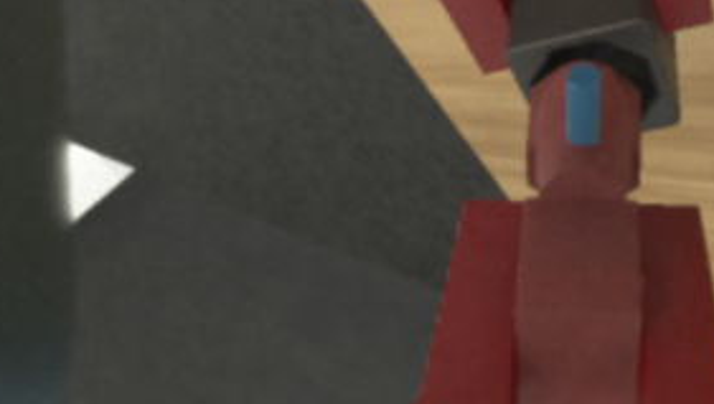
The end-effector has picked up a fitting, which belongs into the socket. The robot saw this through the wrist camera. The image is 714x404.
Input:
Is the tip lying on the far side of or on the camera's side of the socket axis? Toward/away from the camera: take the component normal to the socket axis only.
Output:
Far side

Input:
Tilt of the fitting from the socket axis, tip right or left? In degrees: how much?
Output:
0.7° left

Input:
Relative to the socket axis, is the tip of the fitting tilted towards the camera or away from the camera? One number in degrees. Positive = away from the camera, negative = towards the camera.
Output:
-1.9

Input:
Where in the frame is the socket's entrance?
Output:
x=595, y=90

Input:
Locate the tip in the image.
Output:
x=585, y=102

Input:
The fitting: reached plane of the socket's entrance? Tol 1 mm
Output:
Yes

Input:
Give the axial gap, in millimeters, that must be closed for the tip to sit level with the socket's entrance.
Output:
1.0 mm

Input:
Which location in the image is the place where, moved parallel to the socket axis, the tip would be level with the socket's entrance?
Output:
x=585, y=98

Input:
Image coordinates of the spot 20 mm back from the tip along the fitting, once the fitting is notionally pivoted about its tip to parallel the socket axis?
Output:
x=581, y=193
